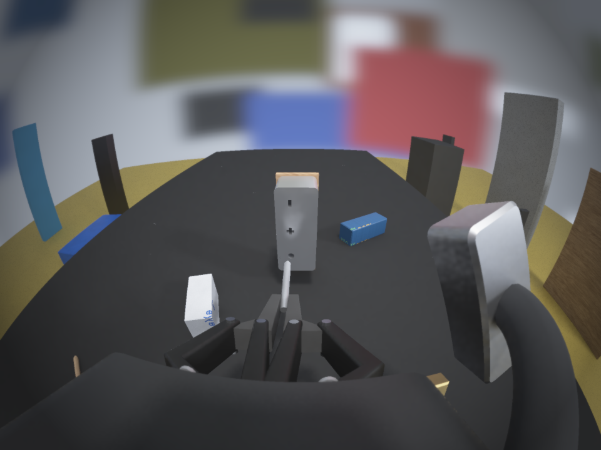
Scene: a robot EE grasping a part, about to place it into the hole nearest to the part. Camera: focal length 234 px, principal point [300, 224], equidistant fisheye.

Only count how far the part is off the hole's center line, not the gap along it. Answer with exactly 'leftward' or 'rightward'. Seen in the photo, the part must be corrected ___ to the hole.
rightward
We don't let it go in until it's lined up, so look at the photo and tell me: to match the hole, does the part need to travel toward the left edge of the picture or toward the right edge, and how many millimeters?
Toward the right edge, 2 mm
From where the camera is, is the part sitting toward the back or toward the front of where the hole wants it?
front
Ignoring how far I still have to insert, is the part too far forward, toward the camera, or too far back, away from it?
It's too far forward.
